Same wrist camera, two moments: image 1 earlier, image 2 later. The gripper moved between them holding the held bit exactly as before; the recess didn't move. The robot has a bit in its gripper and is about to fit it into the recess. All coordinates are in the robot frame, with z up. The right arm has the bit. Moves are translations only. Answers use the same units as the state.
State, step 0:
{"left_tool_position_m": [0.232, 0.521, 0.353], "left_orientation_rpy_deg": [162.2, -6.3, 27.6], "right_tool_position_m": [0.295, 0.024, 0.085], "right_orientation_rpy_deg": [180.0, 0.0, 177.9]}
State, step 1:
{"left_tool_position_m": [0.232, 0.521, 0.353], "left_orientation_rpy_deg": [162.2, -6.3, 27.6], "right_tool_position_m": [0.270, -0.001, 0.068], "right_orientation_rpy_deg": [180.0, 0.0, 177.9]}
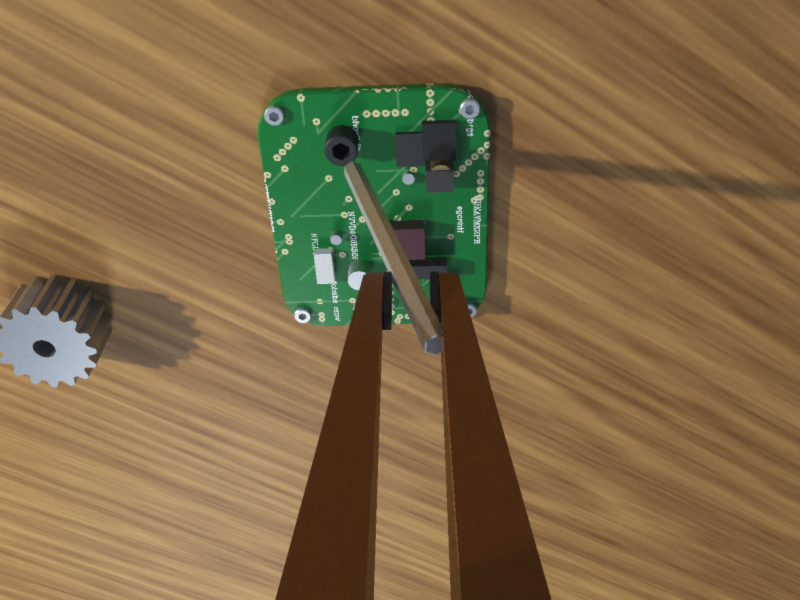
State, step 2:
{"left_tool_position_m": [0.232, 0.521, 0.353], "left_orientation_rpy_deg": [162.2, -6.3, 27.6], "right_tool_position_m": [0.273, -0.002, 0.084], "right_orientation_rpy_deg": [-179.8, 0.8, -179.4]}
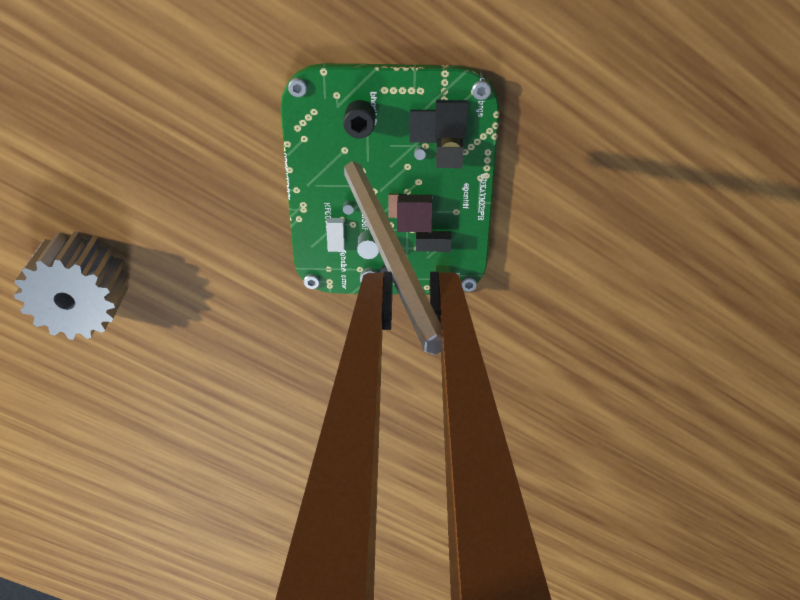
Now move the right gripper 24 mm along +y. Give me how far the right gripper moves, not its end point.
[0.000, 0.024, 0.000]
